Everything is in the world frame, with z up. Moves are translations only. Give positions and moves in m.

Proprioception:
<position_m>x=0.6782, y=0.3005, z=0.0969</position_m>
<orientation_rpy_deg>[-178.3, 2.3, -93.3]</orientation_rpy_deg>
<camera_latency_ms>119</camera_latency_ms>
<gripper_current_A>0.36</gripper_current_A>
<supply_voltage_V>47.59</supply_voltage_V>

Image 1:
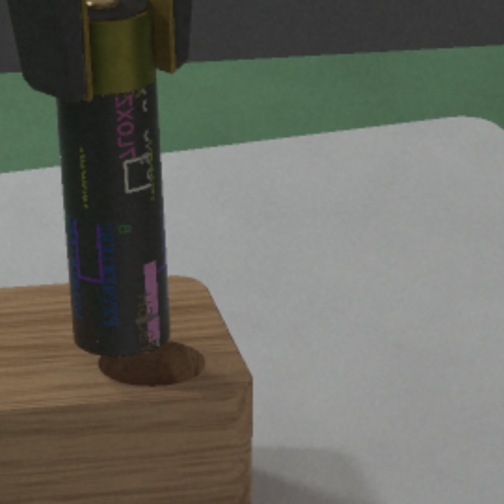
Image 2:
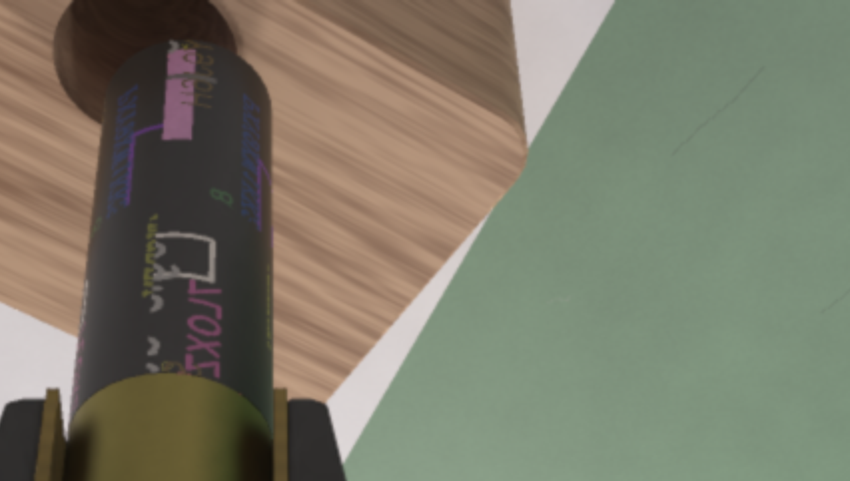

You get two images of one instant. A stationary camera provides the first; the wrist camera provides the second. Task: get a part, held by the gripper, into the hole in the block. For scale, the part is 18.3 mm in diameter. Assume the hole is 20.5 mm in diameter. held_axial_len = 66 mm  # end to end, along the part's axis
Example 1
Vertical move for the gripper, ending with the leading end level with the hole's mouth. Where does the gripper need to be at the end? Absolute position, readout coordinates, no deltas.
x=0.6782, y=0.3005, z=0.0909
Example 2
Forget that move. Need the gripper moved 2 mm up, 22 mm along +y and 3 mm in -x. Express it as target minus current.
x=-0.0030, y=0.0220, z=0.0020
